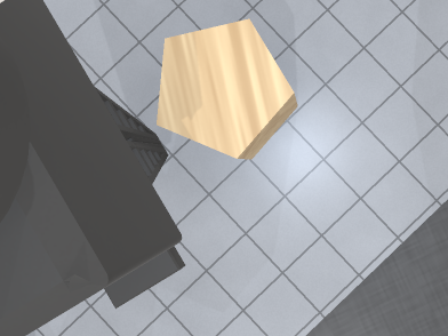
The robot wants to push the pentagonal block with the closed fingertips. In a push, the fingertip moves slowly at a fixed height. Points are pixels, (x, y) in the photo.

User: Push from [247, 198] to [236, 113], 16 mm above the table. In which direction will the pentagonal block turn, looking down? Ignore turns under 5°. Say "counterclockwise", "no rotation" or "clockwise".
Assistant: counterclockwise
